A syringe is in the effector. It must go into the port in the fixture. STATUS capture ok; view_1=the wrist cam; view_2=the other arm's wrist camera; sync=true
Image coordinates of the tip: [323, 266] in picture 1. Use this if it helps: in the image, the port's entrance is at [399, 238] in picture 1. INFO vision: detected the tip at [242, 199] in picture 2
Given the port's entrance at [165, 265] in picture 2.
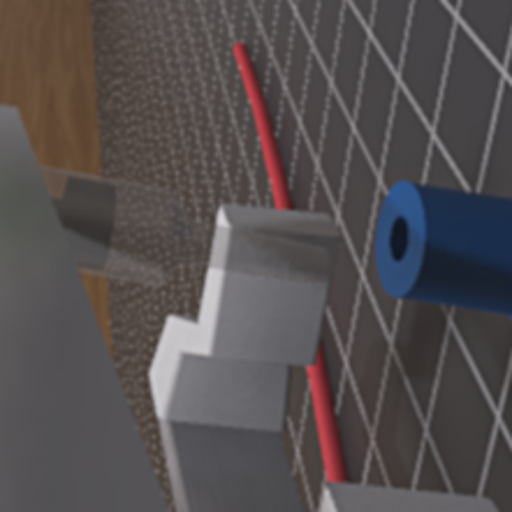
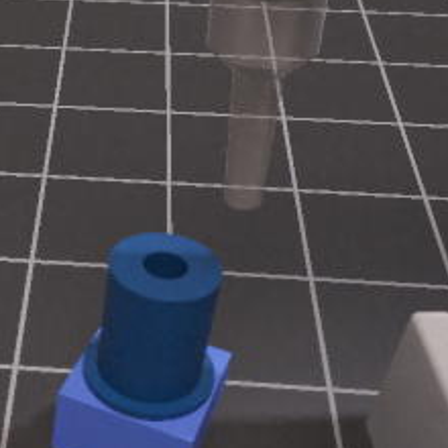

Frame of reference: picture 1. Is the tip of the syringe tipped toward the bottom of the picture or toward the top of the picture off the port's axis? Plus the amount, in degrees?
Down, 1°
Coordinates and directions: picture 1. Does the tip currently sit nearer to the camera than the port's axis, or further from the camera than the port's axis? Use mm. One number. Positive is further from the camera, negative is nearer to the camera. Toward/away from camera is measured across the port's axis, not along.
-6
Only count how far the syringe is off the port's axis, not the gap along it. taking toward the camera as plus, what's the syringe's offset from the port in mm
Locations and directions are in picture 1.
+6 mm
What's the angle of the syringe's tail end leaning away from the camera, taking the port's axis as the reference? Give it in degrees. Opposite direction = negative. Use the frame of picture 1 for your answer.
4
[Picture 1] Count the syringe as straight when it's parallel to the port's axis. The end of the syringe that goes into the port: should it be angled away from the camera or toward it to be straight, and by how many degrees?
Away from the camera, 4°
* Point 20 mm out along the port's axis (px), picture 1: [249, 214]
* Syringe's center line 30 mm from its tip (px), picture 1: [85, 223]
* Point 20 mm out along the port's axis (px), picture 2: [188, 131]
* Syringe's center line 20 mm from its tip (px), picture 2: [262, 46]
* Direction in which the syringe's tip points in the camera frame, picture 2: [0.03, 0.79, 0.61]
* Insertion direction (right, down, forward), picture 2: [-0.05, 0.80, 0.60]
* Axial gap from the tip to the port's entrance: 12 mm
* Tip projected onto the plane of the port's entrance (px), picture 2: [225, 276]
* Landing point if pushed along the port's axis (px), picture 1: [416, 281]
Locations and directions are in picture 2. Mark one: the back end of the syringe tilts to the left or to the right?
left
